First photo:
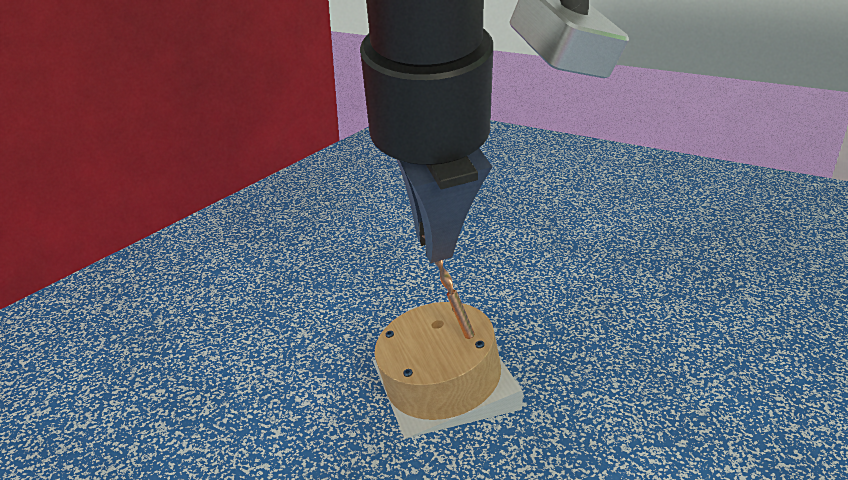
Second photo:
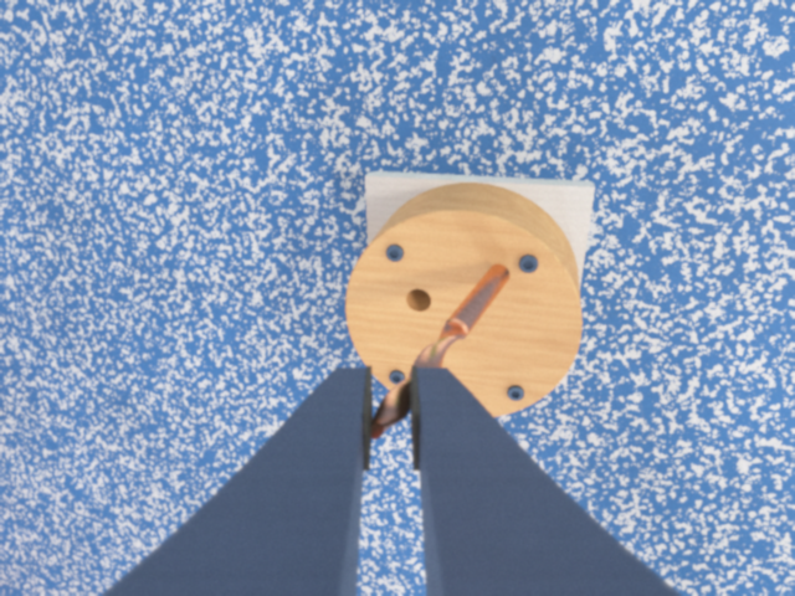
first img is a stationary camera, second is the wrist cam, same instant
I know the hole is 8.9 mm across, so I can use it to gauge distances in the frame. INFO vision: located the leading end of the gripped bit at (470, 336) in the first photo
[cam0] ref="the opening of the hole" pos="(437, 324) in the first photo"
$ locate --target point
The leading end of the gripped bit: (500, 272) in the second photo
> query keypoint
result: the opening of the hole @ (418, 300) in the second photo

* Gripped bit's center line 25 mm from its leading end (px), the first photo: (456, 304)
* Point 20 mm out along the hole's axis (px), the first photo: (431, 301)
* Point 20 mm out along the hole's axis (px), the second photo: (405, 328)
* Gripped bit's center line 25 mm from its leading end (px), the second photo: (468, 312)
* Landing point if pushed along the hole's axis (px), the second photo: (500, 269)
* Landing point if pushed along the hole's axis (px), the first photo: (470, 339)

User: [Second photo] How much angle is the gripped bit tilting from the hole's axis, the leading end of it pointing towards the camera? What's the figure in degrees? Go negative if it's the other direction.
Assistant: +10

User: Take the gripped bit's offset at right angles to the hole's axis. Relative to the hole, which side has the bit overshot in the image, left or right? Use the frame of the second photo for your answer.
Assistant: Right

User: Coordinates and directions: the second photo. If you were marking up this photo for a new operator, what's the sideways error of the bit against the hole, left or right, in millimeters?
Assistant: Right, 22.6 mm

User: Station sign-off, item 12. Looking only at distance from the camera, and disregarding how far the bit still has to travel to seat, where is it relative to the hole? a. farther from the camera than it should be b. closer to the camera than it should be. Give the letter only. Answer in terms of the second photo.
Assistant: b

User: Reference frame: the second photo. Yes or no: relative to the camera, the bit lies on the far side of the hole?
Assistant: No

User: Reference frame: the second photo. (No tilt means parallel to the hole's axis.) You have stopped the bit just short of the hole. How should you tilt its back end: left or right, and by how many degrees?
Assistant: Right, 14°

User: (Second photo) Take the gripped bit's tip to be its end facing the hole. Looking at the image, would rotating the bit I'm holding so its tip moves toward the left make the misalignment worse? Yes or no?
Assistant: No

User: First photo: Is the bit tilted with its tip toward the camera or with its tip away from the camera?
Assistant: It's tilted 14° with its tip toward the camera.
